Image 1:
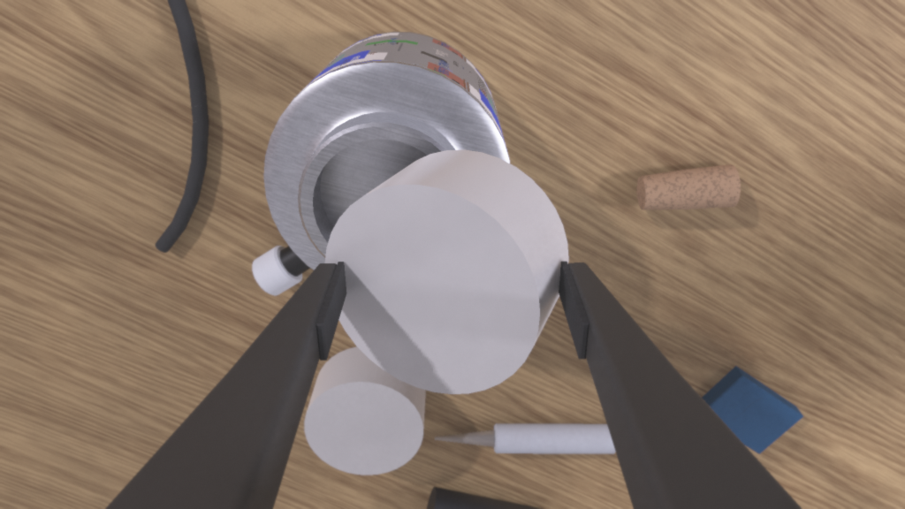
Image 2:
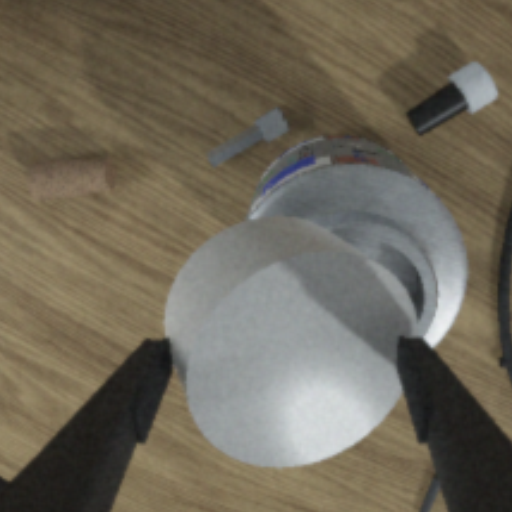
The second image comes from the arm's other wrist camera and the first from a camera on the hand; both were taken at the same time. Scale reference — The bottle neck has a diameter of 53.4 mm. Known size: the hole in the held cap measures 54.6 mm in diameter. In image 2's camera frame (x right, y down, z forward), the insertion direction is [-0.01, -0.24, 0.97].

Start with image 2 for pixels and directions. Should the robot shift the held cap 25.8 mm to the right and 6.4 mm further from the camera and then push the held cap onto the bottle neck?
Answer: Not yet. Tilt the held cap's rear end 22 degrees to the left, pivoting on its leading end. Then make that move, and guide it straight on.
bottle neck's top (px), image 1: (383, 208)
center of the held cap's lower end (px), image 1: (469, 247)
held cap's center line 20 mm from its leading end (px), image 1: (442, 277)
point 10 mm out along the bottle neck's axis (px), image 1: (380, 220)
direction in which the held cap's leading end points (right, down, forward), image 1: [0.36, -0.40, 0.84]
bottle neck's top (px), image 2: (356, 304)
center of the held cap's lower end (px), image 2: (268, 316)
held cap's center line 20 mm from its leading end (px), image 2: (294, 349)
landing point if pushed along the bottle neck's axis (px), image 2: (271, 290)
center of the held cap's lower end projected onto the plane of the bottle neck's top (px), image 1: (467, 223)
